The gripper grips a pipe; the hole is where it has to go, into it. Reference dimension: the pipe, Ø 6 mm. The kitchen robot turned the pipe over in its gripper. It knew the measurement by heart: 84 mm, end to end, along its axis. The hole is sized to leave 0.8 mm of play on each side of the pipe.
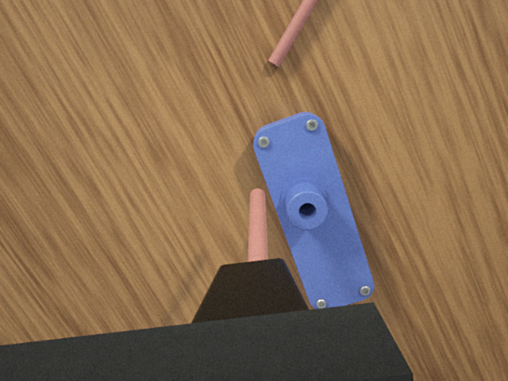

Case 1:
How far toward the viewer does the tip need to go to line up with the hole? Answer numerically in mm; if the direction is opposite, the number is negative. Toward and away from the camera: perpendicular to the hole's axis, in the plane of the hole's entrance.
-13.5
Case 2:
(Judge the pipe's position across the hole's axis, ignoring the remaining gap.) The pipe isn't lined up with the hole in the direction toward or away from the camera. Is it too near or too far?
Too near
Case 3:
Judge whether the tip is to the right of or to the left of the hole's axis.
Left
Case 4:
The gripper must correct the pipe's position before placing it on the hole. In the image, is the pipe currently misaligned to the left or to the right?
To the left
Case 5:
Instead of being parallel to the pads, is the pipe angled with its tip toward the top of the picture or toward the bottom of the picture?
Up
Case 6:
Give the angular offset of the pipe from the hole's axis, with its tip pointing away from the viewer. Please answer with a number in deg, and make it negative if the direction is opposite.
-10
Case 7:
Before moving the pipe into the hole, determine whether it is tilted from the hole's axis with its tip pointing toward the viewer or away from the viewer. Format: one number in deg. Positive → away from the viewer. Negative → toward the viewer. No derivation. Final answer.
-10
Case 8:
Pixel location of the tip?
(257, 195)
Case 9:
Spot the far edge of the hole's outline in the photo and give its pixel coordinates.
(308, 219)
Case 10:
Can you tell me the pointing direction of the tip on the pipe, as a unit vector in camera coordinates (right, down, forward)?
[0.01, -0.42, 0.91]
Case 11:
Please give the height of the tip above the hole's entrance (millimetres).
11.0
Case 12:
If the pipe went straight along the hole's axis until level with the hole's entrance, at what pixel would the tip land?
(258, 188)
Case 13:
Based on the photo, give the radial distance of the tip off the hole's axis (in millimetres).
23.6
